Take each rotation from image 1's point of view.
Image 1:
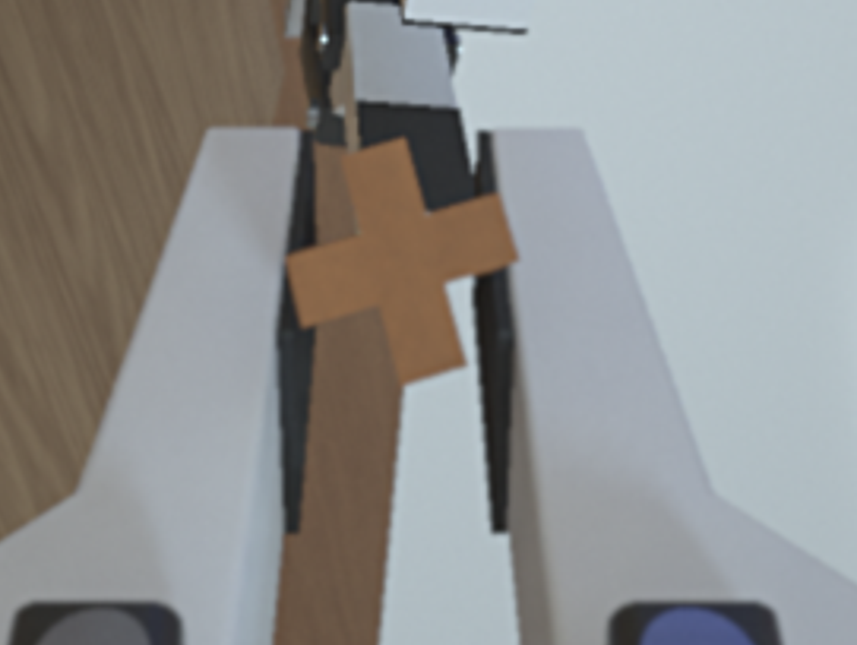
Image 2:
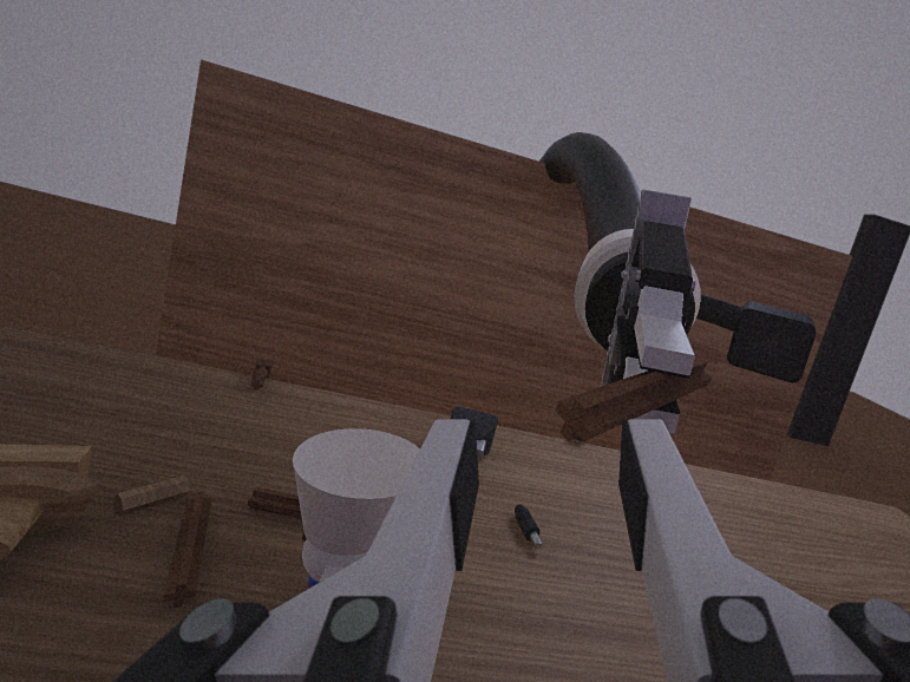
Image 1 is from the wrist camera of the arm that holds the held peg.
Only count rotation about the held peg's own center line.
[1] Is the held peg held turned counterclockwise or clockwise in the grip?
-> Counterclockwise

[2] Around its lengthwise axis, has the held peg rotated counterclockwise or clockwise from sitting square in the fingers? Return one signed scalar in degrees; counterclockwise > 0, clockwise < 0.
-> 16
